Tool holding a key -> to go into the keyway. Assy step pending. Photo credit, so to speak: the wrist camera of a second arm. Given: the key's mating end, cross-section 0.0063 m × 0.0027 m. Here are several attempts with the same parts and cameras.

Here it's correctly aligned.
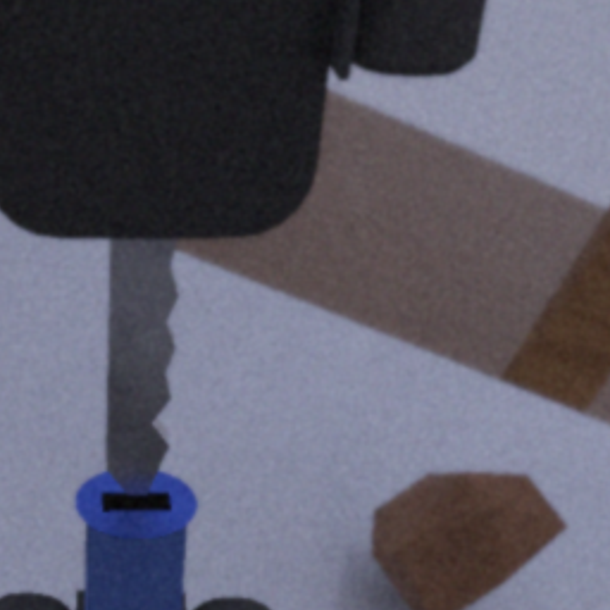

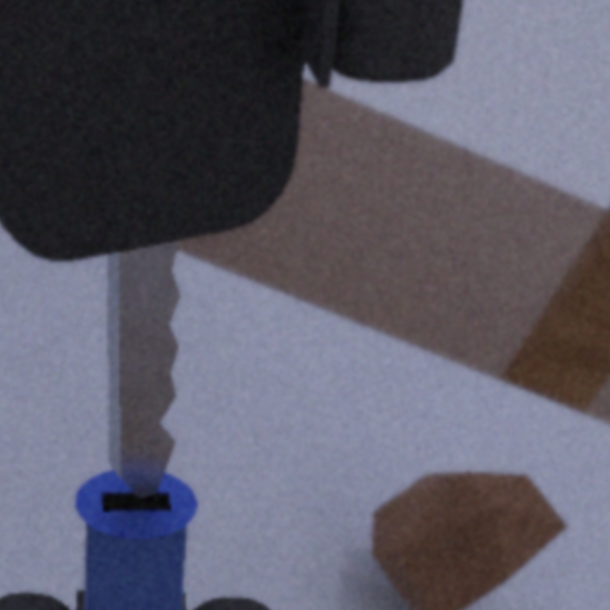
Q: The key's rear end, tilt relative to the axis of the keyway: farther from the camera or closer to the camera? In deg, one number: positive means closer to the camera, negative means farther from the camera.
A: 0

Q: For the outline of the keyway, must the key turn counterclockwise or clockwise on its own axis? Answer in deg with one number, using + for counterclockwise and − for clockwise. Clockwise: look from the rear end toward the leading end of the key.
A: -21

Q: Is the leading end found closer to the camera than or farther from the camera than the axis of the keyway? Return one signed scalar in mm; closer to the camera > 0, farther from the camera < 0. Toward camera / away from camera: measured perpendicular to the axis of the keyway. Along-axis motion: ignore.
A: -2.2

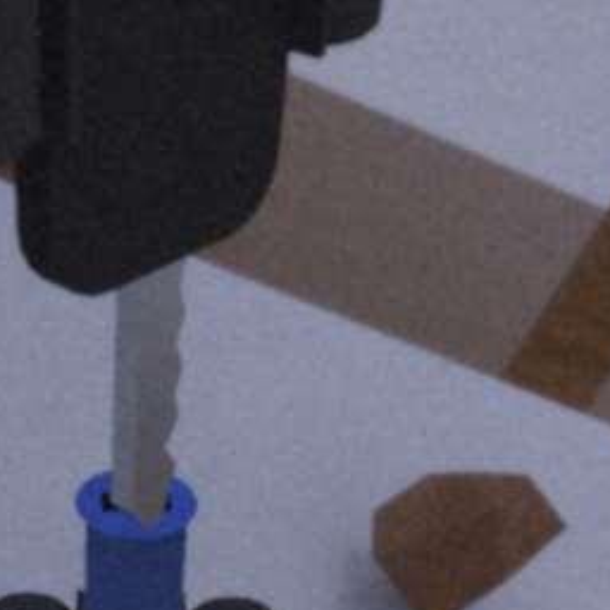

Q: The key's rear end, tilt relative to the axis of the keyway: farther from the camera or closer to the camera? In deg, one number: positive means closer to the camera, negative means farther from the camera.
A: 0

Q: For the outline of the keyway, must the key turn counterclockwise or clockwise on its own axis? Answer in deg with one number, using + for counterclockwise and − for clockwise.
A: -45

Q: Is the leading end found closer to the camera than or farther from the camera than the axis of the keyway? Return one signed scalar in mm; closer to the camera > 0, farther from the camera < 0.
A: 5.1

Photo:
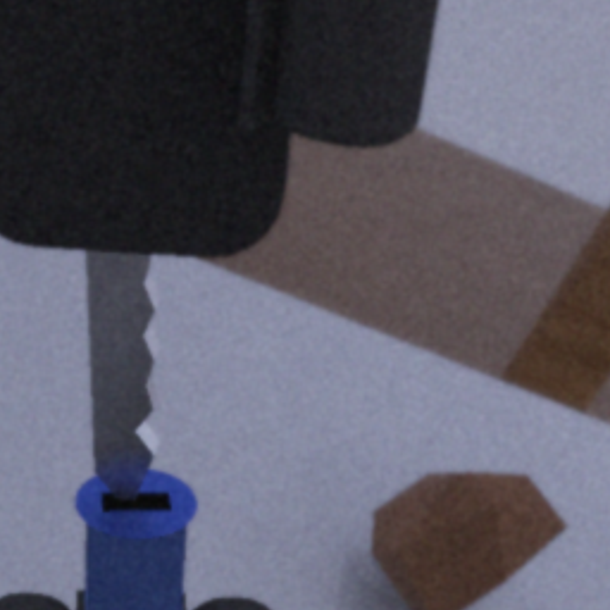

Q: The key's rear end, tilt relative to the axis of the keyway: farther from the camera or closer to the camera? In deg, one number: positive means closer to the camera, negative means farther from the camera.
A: 2

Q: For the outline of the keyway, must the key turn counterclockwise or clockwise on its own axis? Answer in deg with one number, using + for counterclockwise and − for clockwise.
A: 13

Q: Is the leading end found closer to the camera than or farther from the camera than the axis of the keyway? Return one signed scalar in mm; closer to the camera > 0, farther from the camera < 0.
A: -1.5

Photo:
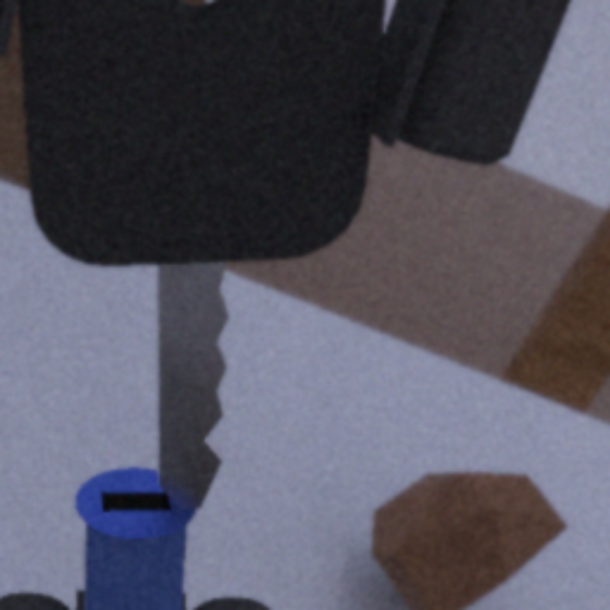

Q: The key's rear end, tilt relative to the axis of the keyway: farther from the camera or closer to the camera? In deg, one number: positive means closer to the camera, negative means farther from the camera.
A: 2

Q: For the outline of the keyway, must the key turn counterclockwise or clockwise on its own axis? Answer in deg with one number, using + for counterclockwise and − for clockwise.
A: 0

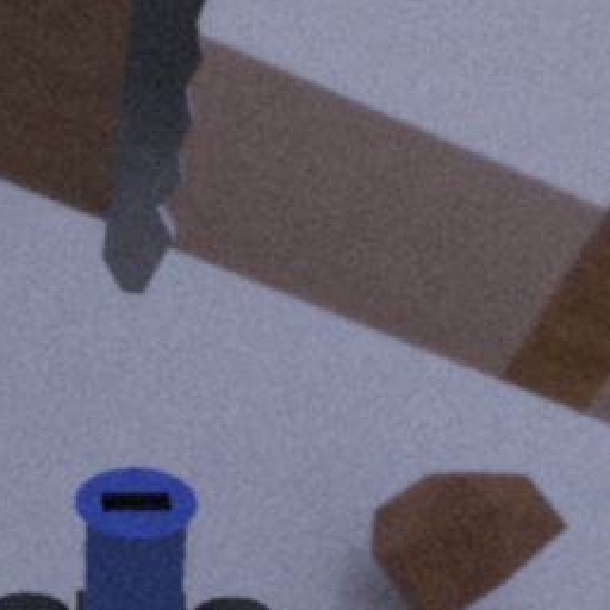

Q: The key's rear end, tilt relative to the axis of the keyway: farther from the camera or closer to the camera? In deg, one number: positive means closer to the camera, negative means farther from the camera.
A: -1

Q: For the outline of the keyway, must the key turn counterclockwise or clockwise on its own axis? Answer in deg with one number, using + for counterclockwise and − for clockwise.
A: 8

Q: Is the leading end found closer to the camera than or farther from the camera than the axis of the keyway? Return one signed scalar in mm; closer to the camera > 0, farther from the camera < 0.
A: -3.1

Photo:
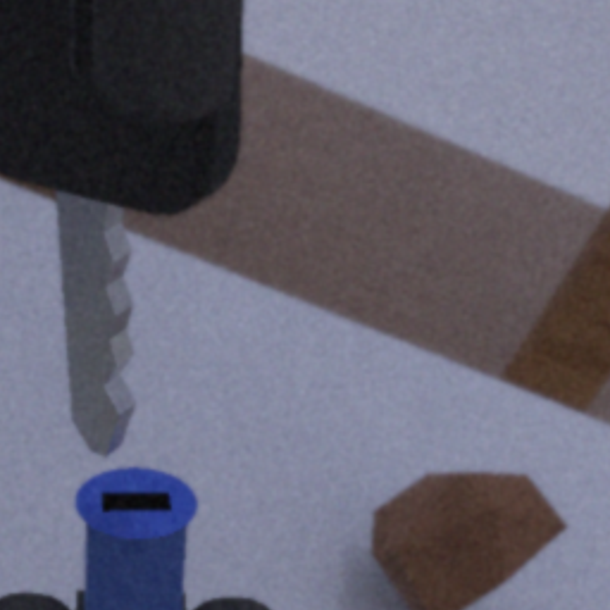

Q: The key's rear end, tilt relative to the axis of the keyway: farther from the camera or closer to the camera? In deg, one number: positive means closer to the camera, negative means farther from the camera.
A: 0

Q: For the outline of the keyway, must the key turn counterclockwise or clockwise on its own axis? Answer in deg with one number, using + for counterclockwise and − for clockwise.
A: 39

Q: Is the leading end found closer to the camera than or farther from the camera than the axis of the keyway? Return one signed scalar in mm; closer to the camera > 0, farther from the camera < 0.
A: -3.1

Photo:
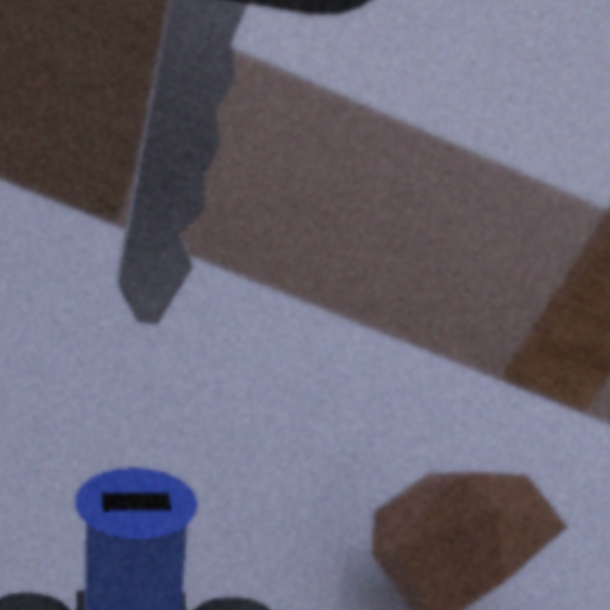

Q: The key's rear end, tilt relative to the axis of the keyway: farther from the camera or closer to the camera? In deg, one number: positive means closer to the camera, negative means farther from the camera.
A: -5

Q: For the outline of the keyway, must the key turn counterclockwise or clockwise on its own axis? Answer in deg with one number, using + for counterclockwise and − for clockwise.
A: 0

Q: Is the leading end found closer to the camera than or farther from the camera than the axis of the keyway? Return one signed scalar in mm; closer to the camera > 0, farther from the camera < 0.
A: 2.3
